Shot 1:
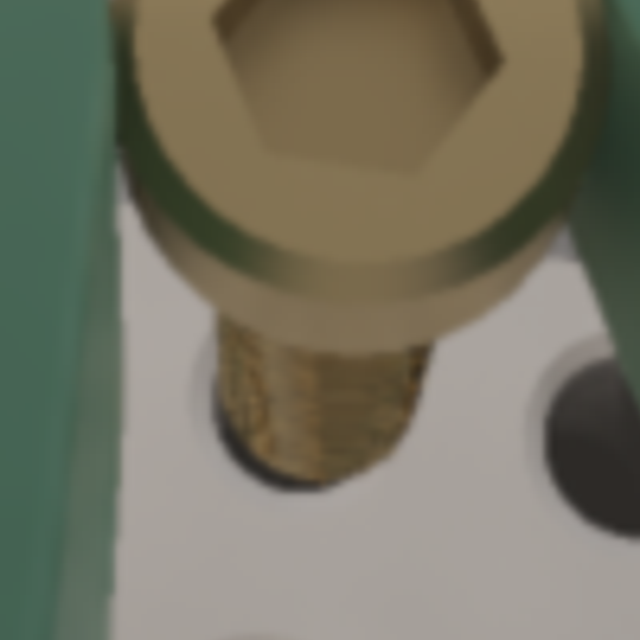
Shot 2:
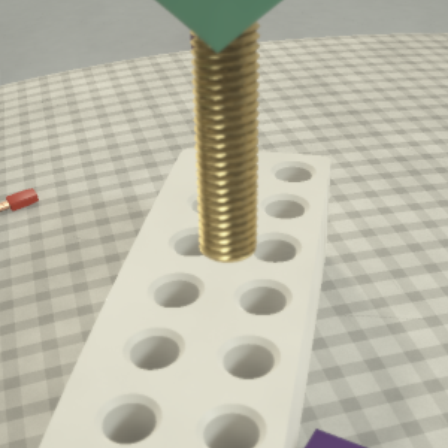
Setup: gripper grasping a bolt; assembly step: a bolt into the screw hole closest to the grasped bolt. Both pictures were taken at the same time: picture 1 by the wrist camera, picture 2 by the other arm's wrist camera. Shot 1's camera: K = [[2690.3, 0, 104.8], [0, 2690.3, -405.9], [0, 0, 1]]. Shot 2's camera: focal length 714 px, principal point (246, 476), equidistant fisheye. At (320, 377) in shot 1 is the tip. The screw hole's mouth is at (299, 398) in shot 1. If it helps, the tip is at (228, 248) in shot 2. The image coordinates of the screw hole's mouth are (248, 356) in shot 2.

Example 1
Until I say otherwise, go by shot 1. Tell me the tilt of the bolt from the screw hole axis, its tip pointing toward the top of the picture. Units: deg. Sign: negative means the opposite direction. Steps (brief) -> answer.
Tip at (320, 377)
50 mm back along its center line: (336, 225)
If it were straight, that would be at (348, 244)
The difference has a component of 18.8 px toward the top of the picture
At about 16.48 px/mm, that's 18.8 / 16.48 = 1.1 mm
Its rear end leans asin(1.1 / 50) = 1° that way, so its tip points toward the bottom of the picture
Answer: -1
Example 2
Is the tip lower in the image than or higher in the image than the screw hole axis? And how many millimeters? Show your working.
Tip at (320, 377), screw hole at (299, 398)
Gap along the axis ≈ 41.7 mm
Pushed straight in, it lands at (305, 451)
Its miss has a component of 52.6 px toward the bottom of the picture
Scale that way ≈ 11.25 px/mm
Offset = 52.6 / 11.25 = 4.7 mm
Answer: lower, 4.7 mm
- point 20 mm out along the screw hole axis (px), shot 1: (305, 362)
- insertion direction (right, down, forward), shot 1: [0.04, 0.43, 0.90]
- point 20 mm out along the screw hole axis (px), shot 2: (247, 307)
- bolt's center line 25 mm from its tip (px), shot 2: (227, 168)
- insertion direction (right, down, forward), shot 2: [0.02, 0.61, 0.80]
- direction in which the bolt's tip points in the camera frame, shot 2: [0.00, 0.61, 0.79]
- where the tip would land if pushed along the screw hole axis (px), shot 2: (233, 357)
